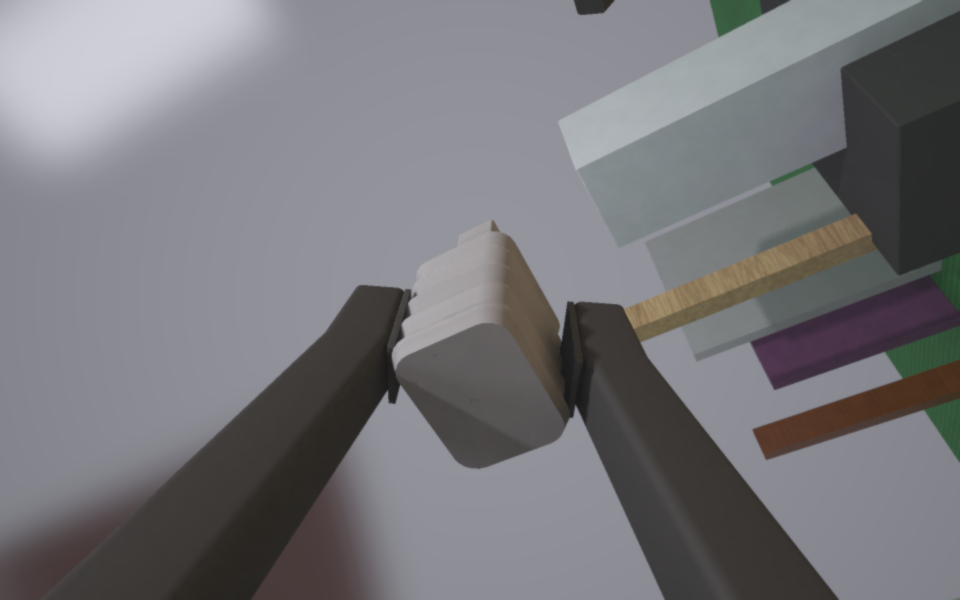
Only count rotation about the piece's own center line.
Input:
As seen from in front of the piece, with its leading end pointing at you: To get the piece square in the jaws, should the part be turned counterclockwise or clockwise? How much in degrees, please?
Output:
counterclockwise, 32°

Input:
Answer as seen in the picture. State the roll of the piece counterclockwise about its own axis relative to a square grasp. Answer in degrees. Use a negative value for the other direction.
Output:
32
